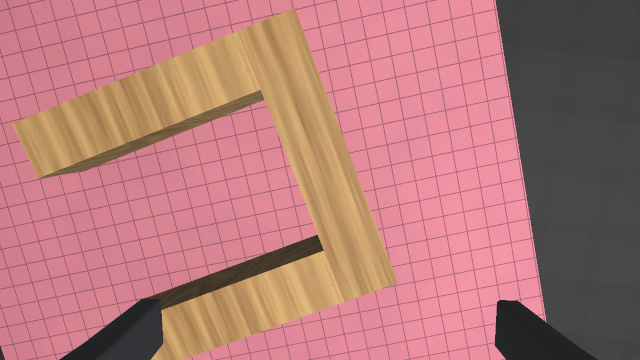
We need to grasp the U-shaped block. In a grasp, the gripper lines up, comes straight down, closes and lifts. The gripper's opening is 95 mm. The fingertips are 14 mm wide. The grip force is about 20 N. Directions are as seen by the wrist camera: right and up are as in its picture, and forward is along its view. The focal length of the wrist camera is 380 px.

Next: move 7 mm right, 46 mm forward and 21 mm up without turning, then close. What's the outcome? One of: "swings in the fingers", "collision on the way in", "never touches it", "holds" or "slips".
holds

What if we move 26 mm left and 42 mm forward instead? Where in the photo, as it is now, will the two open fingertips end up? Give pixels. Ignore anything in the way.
(141, 282) and (380, 283)
